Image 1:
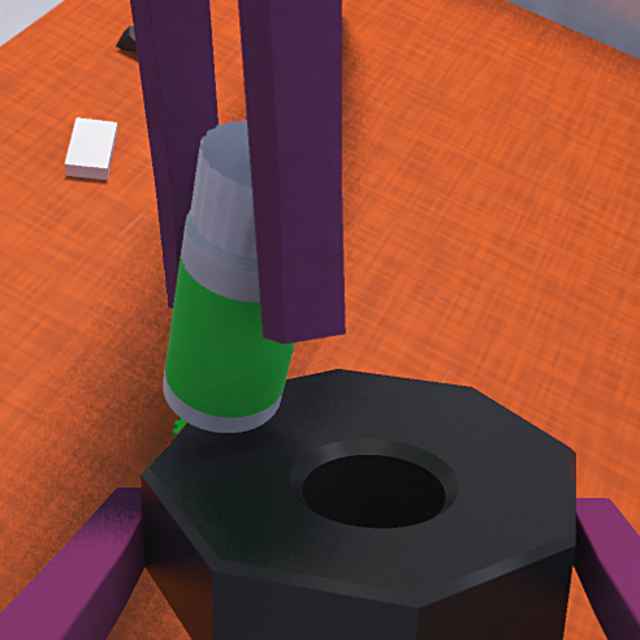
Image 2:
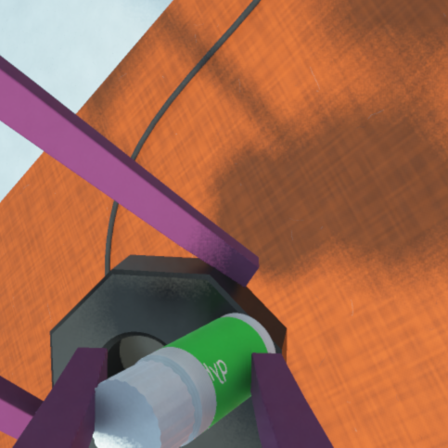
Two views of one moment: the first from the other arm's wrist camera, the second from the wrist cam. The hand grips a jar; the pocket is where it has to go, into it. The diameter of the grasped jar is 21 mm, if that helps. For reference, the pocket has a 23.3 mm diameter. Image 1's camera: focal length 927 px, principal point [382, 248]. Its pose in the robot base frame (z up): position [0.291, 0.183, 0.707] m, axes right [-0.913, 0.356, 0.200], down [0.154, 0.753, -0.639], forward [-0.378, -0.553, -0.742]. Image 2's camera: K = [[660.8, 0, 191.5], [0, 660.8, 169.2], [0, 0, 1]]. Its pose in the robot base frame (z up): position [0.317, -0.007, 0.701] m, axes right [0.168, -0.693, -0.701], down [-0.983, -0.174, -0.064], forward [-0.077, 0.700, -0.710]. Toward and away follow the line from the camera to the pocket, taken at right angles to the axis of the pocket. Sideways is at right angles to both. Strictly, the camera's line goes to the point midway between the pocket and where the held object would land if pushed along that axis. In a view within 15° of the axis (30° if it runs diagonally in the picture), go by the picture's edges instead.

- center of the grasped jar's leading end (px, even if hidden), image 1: [221, 396]
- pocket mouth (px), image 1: [374, 479]
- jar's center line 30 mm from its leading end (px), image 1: [246, 265]
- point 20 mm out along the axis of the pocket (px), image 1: [381, 365]
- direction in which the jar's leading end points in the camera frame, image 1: [-0.23, 0.79, 0.57]
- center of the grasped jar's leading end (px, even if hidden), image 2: [244, 349]
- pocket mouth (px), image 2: [138, 376]
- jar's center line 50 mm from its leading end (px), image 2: [126, 424]
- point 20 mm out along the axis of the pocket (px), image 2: [115, 409]
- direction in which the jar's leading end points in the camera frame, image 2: [0.56, -0.09, 0.82]
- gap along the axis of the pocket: 3.9 mm
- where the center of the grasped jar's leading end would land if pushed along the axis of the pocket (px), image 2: [247, 343]
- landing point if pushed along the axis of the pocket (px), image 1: [221, 415]
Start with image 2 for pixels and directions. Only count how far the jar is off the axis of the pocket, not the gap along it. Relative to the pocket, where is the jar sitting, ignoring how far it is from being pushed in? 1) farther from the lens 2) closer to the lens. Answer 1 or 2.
2
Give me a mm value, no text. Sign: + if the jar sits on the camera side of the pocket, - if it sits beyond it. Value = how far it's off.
25.9
